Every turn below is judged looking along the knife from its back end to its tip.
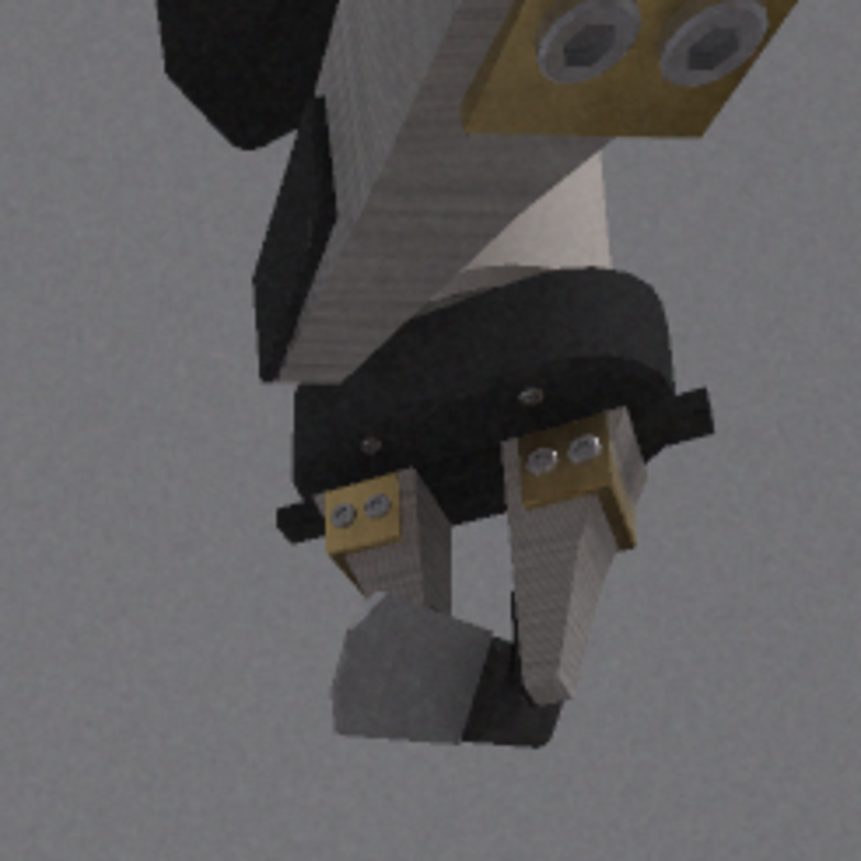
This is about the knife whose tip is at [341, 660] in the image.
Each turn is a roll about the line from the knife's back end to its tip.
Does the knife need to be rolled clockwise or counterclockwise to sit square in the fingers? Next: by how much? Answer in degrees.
clockwise, 23°
